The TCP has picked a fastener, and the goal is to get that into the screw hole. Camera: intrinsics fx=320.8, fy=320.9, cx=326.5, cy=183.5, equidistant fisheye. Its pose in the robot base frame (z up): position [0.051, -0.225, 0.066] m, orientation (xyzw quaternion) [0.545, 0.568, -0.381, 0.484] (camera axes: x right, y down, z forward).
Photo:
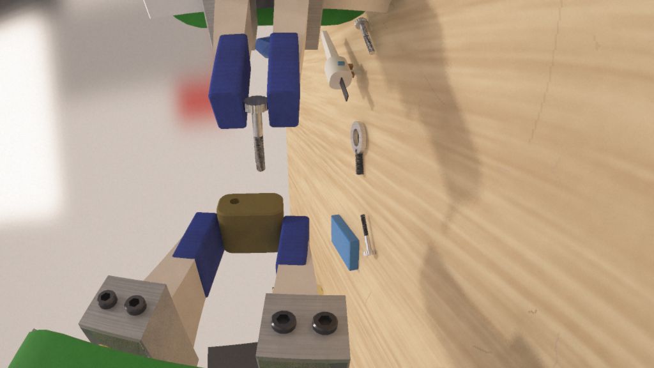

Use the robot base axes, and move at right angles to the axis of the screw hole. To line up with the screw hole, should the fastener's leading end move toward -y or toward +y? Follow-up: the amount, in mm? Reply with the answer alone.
-y, 0.6 mm
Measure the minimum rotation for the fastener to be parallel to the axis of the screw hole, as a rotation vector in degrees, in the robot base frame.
[0, -1, 7]
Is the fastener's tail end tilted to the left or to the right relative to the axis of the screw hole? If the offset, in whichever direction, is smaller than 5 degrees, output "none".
none
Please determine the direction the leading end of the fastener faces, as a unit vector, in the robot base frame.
[0.85, -0.53, -0.02]
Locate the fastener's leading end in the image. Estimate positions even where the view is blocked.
(260, 169)
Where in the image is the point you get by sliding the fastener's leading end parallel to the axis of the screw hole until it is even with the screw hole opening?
(263, 199)
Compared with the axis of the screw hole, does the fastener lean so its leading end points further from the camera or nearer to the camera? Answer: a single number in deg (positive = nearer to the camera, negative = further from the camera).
-7
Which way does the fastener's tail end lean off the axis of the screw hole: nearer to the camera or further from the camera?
Nearer
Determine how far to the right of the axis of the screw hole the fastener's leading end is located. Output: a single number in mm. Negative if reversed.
9.7
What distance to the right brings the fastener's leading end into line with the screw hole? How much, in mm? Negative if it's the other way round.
-9.7
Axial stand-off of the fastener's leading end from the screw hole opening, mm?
11.7 mm
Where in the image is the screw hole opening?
(234, 201)
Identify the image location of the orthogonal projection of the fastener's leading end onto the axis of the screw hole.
(230, 171)
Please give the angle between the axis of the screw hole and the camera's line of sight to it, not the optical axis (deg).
56 degrees
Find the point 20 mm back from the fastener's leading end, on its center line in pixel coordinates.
(256, 112)
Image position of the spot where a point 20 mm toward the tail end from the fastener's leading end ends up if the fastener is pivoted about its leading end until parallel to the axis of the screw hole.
(257, 109)
